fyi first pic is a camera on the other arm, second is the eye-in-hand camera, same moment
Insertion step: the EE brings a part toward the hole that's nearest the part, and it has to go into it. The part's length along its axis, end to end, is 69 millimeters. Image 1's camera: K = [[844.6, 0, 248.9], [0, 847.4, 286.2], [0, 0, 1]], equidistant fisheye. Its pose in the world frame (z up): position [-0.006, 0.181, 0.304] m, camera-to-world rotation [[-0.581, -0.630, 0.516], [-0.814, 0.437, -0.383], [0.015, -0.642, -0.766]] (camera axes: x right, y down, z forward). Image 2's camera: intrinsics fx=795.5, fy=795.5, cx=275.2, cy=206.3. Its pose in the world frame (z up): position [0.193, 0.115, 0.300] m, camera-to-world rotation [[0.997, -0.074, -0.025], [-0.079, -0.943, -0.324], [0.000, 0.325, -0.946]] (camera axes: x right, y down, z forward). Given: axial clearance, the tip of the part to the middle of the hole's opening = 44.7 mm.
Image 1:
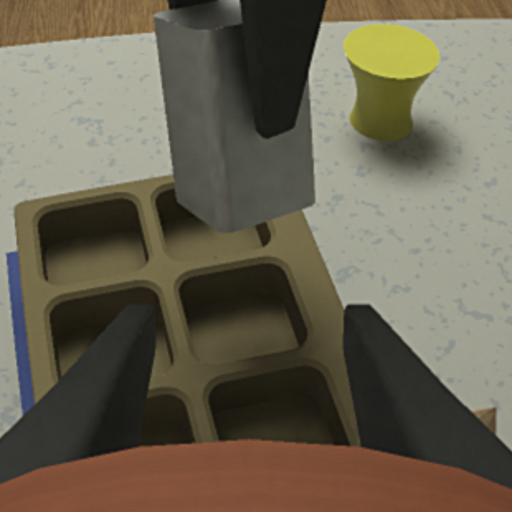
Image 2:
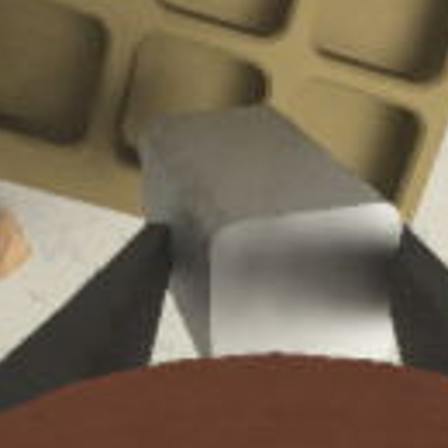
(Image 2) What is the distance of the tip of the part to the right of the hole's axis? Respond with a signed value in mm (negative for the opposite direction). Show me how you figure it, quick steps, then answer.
Leading end at (214, 179), hole at (187, 116)
Gap along the axis ≈ 44.7 mm
Pushed straight in, it lands at (224, 139)
Its miss has a component of 35.7 px right
Scale that way ≈ 3.07 px/mm
Offset = 35.7 / 3.07 = 11.6 mm
Answer: 11.6

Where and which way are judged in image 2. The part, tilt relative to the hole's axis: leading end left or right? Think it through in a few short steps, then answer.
Leading end at (214, 179)
50 mm back along its center line: (275, 260)
If it were straight, that would be at (197, 247)
The difference has a component of 76.9 px right
At about 4.61 px/mm, that's 76.9 / 4.61 = 16.7 mm
Its tail end leans asin(16.7 / 50) = 20° that way, so its leading end points left
Answer: Left

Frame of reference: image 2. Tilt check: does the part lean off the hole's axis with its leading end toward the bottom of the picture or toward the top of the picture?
Up

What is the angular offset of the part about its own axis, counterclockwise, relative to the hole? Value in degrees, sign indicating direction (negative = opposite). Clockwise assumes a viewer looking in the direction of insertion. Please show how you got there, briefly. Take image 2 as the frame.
Across its leading end, its midline runs from (142, 187) to (282, 171)
Matched to the hole, that would run from (143, 167) to (279, 189)
So it's rolled about 16° counterclockwise
Answer: 16

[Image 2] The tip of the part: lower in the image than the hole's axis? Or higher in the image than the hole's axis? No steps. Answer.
Lower

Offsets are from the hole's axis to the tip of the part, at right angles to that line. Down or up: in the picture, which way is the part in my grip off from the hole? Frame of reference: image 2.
down
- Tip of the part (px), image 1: (244, 200)
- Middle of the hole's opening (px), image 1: (242, 308)
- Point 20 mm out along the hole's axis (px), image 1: (242, 274)
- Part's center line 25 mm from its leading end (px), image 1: (238, 134)
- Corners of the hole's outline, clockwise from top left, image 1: (174, 276), (281, 256), (313, 341), (198, 365)
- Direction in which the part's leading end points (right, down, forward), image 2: [-0.33, -0.39, 0.86]
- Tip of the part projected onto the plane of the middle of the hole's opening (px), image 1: (243, 280)

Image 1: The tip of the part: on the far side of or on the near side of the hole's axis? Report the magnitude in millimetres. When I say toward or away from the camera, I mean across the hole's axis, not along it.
Far side, 13.9 mm

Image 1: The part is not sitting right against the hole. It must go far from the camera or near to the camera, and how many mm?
Near to the camera, by 13.9 mm.
